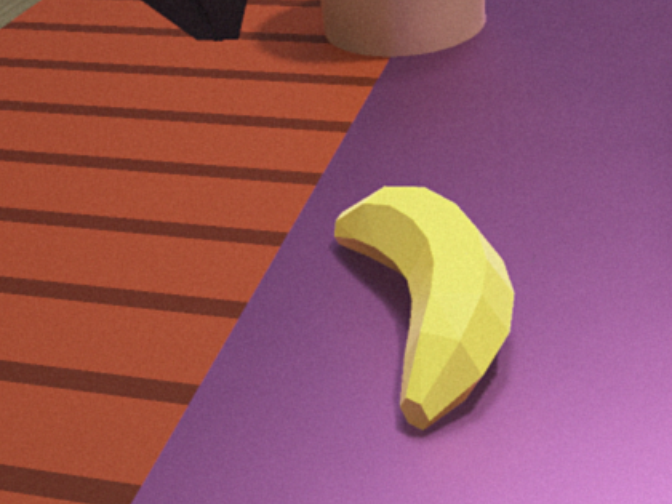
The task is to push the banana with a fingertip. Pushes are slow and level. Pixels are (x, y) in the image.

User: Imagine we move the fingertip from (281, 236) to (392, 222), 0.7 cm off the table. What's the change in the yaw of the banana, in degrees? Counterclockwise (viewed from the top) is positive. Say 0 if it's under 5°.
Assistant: -19
